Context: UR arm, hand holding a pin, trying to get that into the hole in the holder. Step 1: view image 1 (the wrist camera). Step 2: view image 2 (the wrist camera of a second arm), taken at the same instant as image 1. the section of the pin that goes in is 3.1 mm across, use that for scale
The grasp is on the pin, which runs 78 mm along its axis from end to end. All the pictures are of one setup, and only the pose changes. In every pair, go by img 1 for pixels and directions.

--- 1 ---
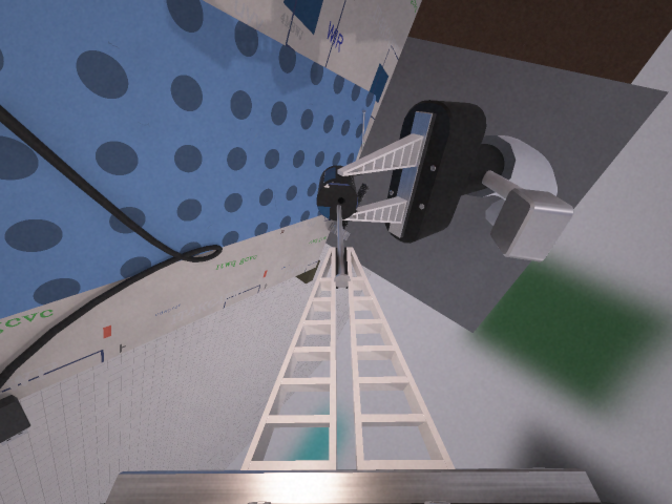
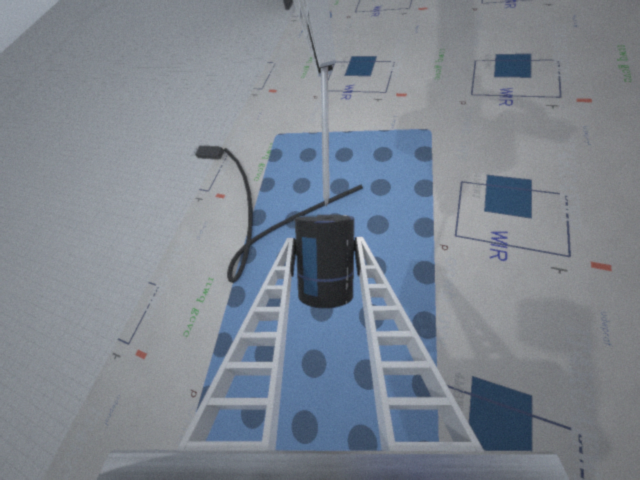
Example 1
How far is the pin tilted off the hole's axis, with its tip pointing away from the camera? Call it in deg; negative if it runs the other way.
0
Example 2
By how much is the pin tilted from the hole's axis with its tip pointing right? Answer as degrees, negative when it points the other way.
0
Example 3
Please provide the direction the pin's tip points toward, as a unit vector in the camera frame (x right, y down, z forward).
[-0.01, -0.57, 0.82]

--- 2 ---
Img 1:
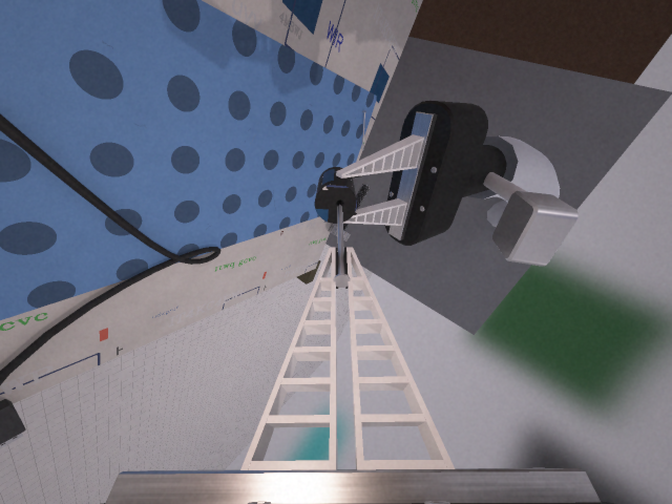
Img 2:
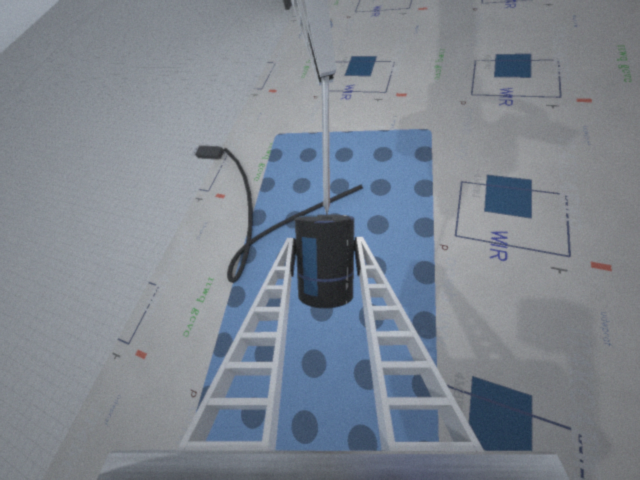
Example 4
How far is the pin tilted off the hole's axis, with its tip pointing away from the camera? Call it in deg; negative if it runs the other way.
0
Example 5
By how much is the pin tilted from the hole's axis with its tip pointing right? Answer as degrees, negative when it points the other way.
0
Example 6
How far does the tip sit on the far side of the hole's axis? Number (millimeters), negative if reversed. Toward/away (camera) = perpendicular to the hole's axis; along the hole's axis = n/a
0.0
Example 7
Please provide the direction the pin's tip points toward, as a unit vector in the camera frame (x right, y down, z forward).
[0.00, -0.57, 0.82]
